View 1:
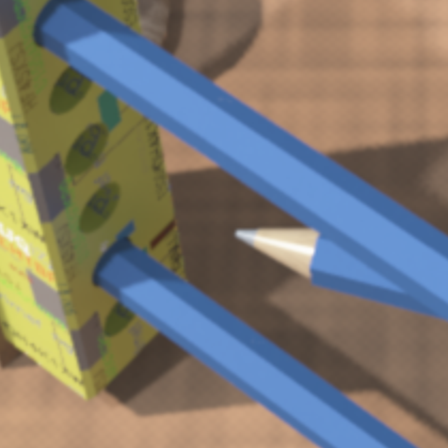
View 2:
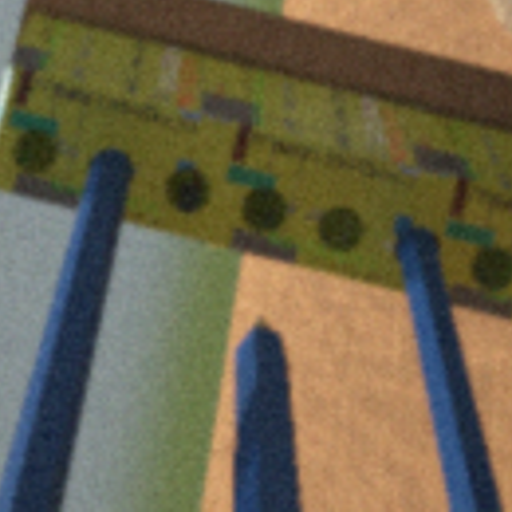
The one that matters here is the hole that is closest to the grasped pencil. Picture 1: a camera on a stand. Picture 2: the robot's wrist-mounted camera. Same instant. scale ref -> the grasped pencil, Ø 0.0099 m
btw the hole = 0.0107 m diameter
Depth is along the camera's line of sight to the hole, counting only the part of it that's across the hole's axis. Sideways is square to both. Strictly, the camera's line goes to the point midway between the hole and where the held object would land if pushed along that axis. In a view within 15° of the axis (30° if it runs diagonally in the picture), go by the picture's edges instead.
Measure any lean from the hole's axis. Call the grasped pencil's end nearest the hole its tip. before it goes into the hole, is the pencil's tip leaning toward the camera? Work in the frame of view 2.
no
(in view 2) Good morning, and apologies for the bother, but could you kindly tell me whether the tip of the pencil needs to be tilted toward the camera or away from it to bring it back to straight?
Toward
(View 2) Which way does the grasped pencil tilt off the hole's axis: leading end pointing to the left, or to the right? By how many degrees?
Left, 1°
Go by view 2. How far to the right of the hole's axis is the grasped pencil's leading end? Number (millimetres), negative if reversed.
-0.8
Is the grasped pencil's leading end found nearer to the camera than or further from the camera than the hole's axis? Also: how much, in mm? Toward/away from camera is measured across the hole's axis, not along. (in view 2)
Nearer, 2.7 mm
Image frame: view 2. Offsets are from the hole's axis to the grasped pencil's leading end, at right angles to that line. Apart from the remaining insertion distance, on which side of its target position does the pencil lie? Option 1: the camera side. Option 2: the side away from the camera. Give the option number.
1
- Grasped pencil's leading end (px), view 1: x=237, y=233
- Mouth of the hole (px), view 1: x=86, y=149
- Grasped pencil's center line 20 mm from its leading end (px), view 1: x=351, y=262
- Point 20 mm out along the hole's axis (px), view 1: x=173, y=210
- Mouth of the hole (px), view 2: x=264, y=210
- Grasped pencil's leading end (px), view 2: x=260, y=317
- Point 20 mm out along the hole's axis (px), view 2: x=264, y=280
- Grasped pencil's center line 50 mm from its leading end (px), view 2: x=267, y=489
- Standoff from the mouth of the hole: 32.1 mm
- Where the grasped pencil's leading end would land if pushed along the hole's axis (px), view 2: x=260, y=198
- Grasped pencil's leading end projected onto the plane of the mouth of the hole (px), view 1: x=95, y=135
